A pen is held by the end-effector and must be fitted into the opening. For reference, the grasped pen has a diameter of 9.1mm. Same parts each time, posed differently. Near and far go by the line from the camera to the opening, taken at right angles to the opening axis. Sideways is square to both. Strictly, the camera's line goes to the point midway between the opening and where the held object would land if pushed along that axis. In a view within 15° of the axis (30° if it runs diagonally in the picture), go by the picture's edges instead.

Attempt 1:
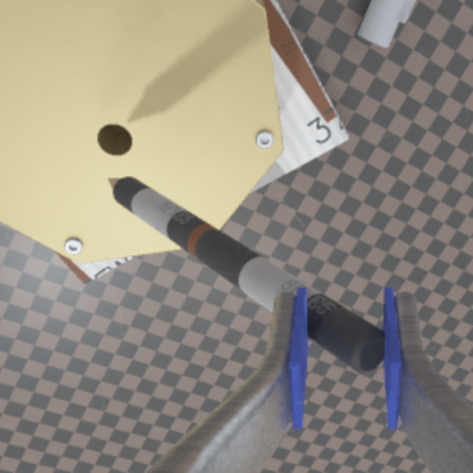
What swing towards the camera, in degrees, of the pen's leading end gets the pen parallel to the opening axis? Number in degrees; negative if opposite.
+18.5
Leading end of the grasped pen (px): (109, 179)
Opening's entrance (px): (114, 140)
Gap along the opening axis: 2.1 cm

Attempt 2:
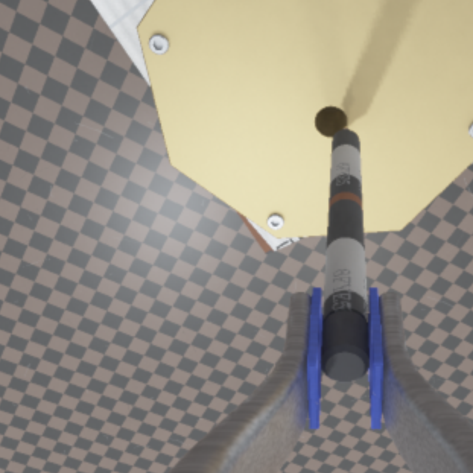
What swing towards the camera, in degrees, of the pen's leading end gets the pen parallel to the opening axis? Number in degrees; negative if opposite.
+2.0
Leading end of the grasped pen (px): (346, 127)
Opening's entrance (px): (331, 122)
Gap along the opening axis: 0.0 cm

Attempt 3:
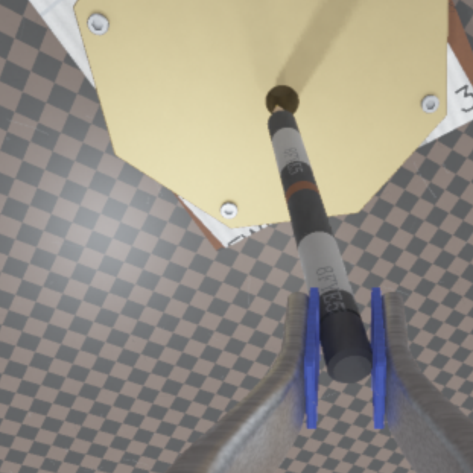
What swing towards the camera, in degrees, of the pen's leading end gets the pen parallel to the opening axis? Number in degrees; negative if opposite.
-4.6
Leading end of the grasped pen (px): (276, 106)
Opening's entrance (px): (282, 101)
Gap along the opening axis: 0.1 cm

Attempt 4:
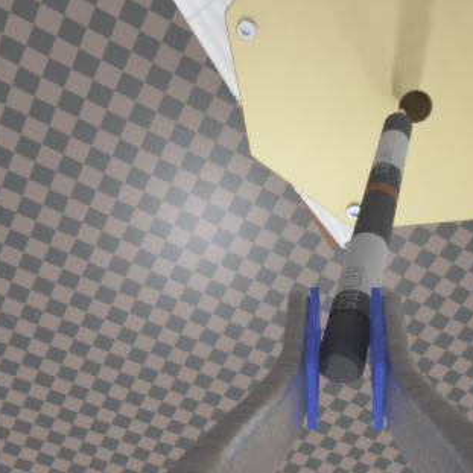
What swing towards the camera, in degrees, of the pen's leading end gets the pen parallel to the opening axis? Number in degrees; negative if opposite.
-1.2
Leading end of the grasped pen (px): (402, 109)
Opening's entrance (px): (415, 106)
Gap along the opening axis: 0.2 cm

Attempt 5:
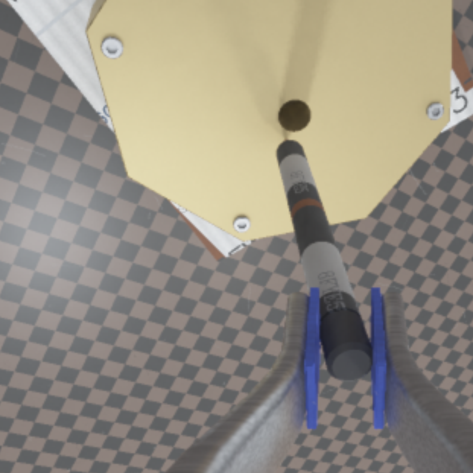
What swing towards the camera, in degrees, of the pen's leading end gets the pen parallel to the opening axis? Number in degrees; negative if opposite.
+4.7
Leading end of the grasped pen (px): (285, 139)
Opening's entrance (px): (294, 115)
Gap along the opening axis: 0.0 cm

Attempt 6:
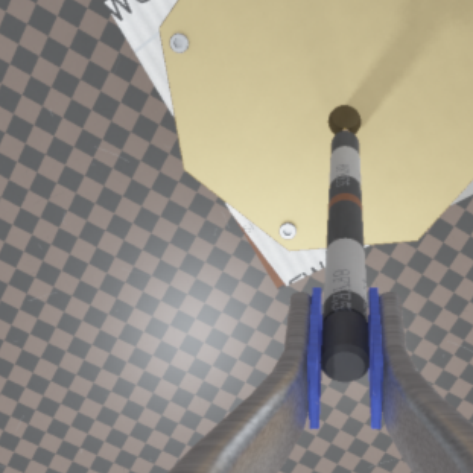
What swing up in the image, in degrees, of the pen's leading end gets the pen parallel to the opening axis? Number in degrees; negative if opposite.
-11.9
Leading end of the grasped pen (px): (345, 129)
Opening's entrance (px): (344, 121)
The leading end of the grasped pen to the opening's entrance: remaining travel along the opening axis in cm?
Can't tell exactly when looking along the axis: probably 0 to 1.6 cm. A side view would settle it.

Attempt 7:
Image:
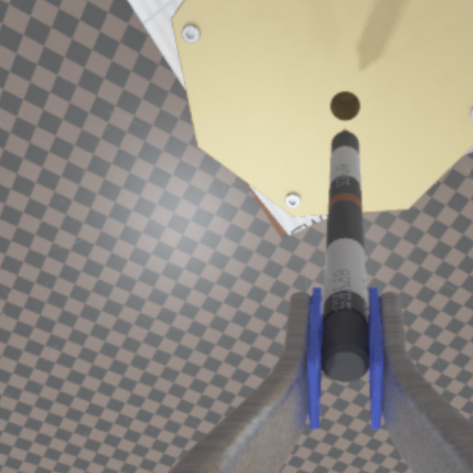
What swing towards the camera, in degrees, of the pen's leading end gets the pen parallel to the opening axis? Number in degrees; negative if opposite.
0.0
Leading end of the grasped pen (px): (345, 129)
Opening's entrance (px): (345, 106)
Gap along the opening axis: 2.4 cm

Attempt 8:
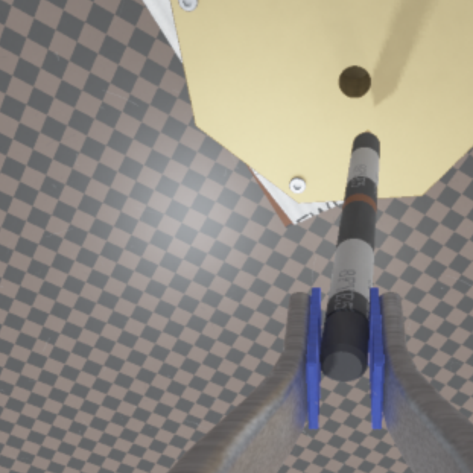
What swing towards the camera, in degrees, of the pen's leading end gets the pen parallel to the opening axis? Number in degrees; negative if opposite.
+0.2
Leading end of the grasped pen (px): (368, 130)
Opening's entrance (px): (354, 82)
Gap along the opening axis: 1.0 cm
